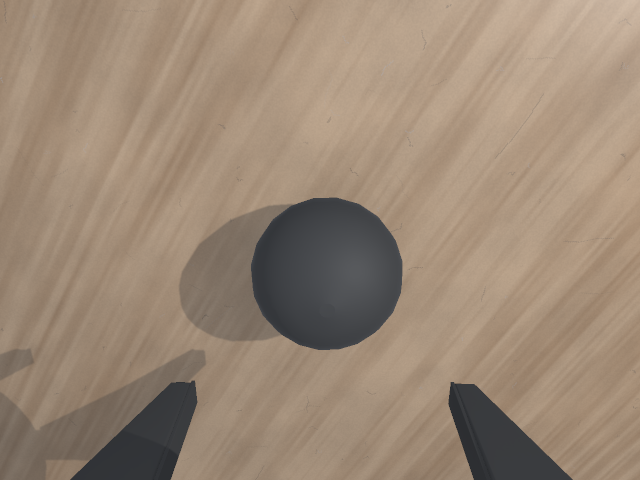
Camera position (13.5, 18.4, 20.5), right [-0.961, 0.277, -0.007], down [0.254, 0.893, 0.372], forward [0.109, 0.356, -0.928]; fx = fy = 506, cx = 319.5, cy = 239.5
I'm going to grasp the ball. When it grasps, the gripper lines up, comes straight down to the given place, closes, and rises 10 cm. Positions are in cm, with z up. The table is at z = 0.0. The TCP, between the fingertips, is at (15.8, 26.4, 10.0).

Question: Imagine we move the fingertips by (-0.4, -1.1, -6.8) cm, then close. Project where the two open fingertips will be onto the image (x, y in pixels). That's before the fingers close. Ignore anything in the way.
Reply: (237, 245) and (410, 246)

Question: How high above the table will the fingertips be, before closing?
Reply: 3.1 cm

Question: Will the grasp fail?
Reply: No

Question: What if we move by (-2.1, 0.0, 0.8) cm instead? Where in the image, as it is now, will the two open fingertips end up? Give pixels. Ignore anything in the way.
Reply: (271, 392) and (544, 394)

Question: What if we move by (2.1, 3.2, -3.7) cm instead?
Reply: (197, 408) and (381, 409)

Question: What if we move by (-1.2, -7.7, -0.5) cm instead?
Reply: (121, 66) and (432, 66)
